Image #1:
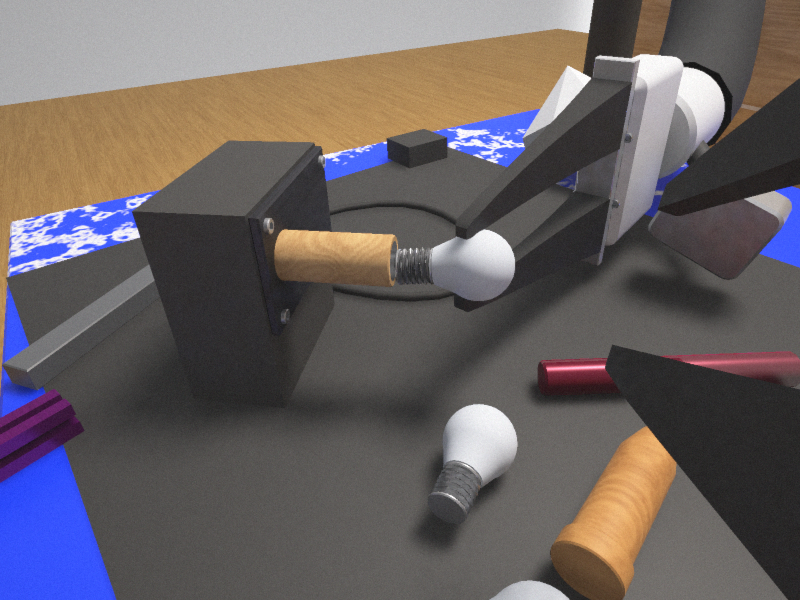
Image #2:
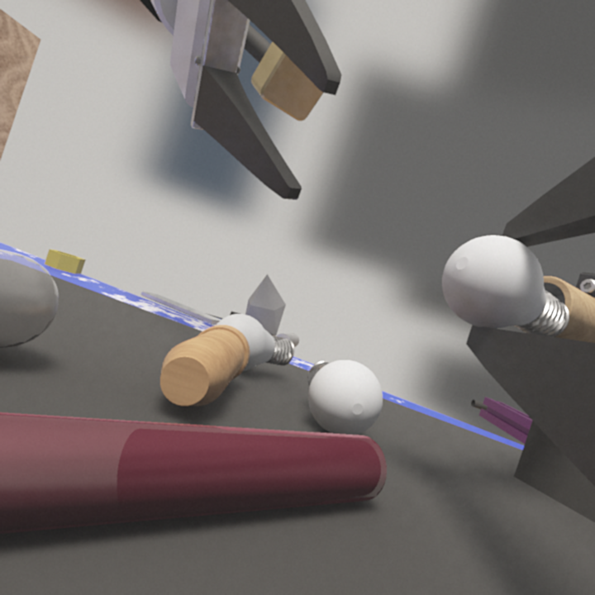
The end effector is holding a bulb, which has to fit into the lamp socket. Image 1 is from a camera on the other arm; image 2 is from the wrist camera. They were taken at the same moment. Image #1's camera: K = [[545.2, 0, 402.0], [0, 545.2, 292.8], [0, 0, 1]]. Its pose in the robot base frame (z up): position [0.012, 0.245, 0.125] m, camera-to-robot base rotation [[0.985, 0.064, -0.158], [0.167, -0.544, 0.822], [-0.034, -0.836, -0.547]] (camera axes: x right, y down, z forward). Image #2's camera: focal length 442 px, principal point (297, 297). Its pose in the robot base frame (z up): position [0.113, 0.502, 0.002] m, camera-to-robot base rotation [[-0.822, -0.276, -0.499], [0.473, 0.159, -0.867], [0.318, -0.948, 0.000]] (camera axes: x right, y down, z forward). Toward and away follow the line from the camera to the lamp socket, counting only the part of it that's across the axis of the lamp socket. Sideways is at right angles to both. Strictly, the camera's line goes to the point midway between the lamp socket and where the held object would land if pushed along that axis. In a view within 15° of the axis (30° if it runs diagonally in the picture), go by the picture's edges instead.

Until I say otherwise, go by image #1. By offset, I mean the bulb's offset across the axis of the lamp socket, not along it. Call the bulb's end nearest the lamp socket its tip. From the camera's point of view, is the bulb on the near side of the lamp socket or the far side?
The far side.

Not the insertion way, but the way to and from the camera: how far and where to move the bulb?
5.9 mm closer to the camera

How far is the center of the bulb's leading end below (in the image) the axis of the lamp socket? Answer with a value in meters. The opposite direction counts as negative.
0.0020

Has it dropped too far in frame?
Yes

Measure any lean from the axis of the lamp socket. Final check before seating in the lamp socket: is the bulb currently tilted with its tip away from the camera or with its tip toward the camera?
It is tilted with its tip 5° away from the camera.

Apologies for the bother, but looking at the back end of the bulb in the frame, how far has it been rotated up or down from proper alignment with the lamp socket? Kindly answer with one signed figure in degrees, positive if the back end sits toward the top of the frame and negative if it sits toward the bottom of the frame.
+4°

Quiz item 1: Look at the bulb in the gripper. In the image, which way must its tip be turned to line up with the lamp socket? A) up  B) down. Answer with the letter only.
A
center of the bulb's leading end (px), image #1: (398, 266)
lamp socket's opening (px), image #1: (393, 261)
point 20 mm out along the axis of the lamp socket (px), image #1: (448, 264)
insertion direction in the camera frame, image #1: [-0.99, -0.06, 0.16]
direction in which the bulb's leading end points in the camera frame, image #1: [-0.97, 0.01, 0.24]
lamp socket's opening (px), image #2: (541, 304)
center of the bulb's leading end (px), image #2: (547, 319)
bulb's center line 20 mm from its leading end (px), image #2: (511, 295)
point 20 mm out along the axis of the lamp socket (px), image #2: (505, 286)
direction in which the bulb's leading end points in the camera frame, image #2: [0.80, 0.38, 0.47]
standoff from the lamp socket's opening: 0.0008 m
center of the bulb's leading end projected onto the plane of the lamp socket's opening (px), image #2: (548, 320)
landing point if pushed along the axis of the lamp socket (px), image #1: (396, 266)

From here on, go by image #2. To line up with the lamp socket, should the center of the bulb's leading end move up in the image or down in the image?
up

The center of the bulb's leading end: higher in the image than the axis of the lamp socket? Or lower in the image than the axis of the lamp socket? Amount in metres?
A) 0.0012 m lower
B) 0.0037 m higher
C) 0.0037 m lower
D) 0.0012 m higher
C

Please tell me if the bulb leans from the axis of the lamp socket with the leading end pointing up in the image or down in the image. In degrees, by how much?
5° down

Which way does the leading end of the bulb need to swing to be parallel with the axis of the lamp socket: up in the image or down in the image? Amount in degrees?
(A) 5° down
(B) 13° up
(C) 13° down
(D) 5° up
D
